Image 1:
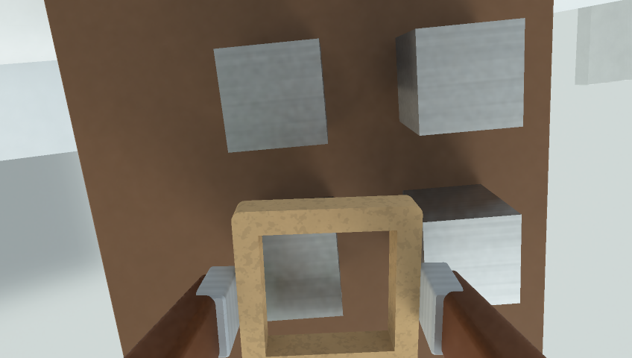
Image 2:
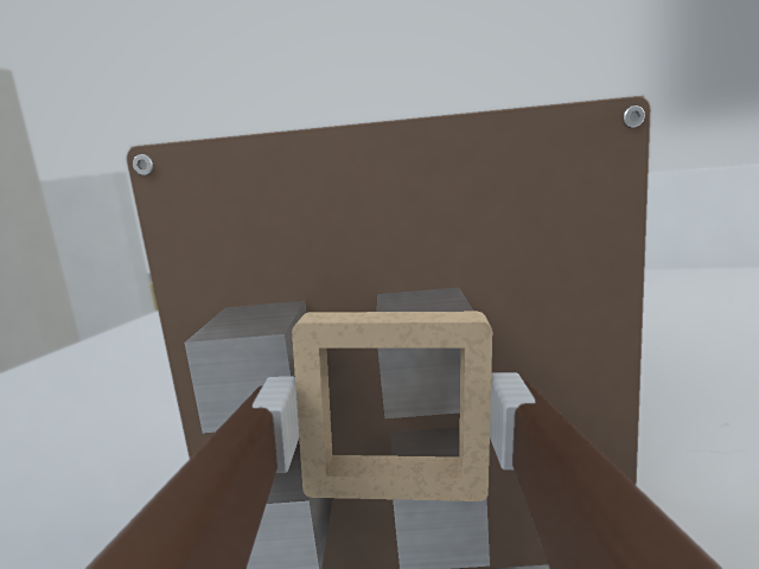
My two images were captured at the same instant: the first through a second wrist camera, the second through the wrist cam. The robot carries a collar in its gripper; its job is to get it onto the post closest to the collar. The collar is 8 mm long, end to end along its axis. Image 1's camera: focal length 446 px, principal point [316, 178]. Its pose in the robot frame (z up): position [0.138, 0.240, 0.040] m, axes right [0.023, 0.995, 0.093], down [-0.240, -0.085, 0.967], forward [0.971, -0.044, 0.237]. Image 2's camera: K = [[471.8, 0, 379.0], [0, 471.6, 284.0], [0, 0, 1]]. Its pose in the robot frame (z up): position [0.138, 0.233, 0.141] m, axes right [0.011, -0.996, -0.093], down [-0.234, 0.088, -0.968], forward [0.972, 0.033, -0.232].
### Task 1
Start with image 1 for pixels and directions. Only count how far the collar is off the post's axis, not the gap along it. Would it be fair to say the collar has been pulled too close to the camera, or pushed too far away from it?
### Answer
pulled
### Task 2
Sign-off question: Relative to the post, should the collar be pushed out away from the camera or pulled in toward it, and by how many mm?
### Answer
Out away from the camera, 4 mm
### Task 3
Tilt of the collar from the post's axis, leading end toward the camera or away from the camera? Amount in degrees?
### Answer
Toward, 1 deg
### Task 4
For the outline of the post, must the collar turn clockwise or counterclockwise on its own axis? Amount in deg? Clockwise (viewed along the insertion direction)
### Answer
Counterclockwise, 4 deg
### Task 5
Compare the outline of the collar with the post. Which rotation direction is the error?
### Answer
Clockwise
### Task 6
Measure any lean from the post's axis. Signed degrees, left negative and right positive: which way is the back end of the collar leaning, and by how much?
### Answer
+3°
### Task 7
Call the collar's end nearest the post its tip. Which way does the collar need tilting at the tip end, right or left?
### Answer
Right
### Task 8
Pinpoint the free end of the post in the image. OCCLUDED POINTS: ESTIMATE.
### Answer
[292, 277]
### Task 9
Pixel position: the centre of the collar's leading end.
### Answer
[327, 278]
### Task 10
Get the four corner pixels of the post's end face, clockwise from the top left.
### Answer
[240, 237], [335, 229], [343, 315], [252, 322]
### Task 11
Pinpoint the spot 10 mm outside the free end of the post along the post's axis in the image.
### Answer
[289, 295]
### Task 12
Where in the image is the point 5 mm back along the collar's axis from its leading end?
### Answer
[328, 288]
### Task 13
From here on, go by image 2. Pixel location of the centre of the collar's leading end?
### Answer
[394, 397]
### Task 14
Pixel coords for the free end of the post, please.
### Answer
[430, 369]
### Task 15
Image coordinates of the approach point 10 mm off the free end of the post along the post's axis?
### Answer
[434, 387]
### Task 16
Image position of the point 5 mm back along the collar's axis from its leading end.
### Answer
[393, 407]
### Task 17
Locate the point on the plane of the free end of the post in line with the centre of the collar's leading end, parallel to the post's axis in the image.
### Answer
[393, 382]
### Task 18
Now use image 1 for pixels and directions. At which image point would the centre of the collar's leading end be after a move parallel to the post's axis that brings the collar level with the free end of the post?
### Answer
[327, 264]
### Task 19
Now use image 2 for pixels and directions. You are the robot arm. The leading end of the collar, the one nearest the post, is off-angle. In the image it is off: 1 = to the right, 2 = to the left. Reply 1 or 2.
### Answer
1
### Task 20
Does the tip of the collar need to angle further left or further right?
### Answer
Further left
